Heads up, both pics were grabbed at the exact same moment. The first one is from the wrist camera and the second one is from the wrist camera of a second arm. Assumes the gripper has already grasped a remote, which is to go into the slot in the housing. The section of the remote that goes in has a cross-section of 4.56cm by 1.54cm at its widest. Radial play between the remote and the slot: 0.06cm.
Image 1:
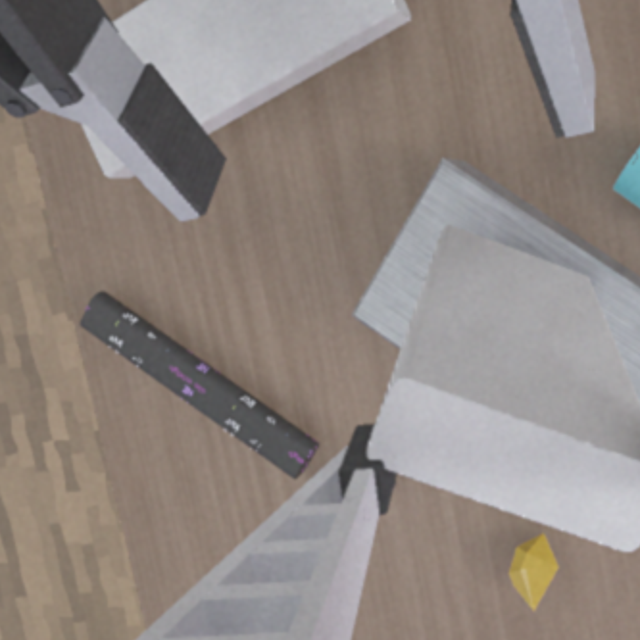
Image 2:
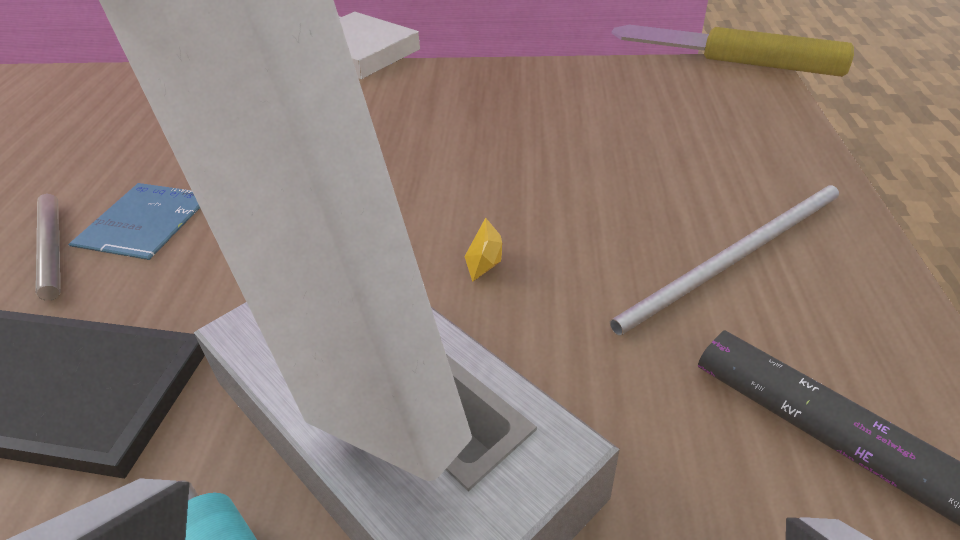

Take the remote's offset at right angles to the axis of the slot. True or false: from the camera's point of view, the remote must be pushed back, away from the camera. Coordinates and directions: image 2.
True
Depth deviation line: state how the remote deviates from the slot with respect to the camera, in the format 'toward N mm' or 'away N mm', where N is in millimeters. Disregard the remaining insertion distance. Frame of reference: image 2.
toward 16.1 mm
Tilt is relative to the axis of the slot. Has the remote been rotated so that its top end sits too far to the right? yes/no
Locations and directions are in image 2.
no
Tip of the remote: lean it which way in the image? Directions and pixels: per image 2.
Left
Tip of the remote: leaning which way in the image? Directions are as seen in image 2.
Right
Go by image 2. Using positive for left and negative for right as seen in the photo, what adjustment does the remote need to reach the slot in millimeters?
-13.7 mm
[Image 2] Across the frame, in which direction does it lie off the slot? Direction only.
left
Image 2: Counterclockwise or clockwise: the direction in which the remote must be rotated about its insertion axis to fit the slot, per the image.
clockwise
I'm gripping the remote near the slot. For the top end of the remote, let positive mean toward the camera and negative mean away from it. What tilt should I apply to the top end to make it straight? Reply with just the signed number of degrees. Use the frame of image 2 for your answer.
14
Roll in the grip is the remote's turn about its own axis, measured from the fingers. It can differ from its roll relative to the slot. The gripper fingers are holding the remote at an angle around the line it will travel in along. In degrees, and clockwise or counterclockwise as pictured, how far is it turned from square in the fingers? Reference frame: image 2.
25 degrees, clockwise
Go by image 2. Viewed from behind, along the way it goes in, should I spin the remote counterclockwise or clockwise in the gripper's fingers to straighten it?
counterclockwise
